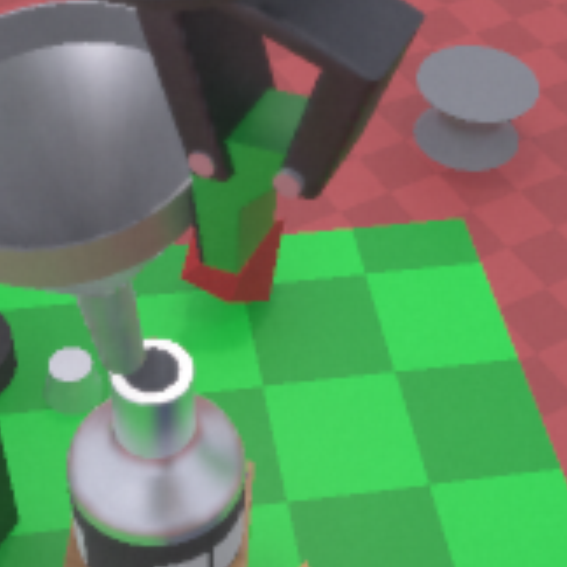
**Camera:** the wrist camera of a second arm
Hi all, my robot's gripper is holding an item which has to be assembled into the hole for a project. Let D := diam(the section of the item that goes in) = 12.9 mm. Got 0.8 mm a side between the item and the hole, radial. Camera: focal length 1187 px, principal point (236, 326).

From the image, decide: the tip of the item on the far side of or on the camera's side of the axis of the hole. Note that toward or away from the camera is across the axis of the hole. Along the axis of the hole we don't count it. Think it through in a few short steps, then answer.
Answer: Lower end at (123, 356), hole at (151, 369)
Gap along the axis ≈ 17.3 mm
Pushed straight in, it lands at (127, 401)
Its miss has a component of 29.8 px towards the camera
Scale that way ≈ 3.26 px/mm
Offset = 29.8 / 3.26 = 9.1 mm
Final answer: camera's side
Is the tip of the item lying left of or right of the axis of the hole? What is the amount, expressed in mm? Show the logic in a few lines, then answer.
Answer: Lower end at (123, 356), hole at (151, 369)
Gap along the axis ≈ 17.3 mm
Pushed straight in, it lands at (127, 401)
Its miss has a component of 26.5 px left
Scale that way ≈ 4.11 px/mm
Offset = 26.5 / 4.11 = 6.4 mm
Final answer: 6.4 mm left
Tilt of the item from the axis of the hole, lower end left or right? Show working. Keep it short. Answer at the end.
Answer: Lower end at (123, 356)
50 mm back along its center line: (82, 218)
If it were straight, that would be at (110, 198)
The difference has a component of 28.8 px left
At about 5.11 px/mm, that's 28.8 / 5.11 = 5.6 mm
Its top leans asin(5.6 / 50) = 6° that way, so its lower end points right
Final answer: right
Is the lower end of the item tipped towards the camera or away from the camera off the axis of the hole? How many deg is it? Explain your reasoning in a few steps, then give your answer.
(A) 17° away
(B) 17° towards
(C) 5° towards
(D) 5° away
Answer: Lower end at (123, 356)
50 mm back along its center line: (82, 218)
If it were straight, that would be at (110, 198)
The difference has a component of 16.4 px towards the camera
At about 3.54 px/mm, that's 16.4 / 3.54 = 4.6 mm
Its top leans asin(4.6 / 50) = 5° that way, so its lower end points away from the camera
Final answer: D
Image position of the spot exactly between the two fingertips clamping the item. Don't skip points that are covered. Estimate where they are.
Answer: (81, 199)
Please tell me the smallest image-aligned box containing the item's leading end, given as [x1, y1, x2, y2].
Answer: [101, 338, 145, 375]
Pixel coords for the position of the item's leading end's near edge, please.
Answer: (124, 375)
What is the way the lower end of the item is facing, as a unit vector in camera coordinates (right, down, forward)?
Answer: [0.08, 0.56, 0.82]
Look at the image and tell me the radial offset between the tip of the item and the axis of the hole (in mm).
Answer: 11.2
